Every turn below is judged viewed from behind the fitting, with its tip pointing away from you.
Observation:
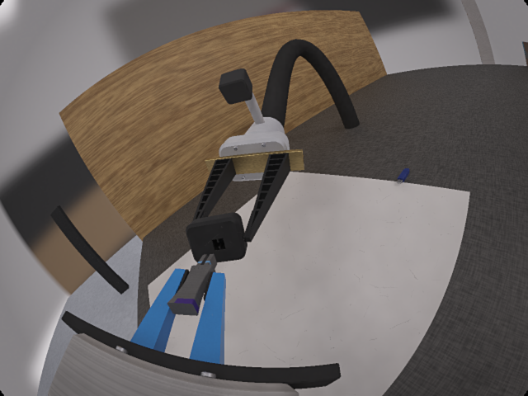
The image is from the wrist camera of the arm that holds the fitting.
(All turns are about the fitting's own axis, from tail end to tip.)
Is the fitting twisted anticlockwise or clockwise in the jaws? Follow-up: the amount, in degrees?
anticlockwise, 12°
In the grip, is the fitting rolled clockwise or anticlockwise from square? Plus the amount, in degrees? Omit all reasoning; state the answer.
anticlockwise, 12°
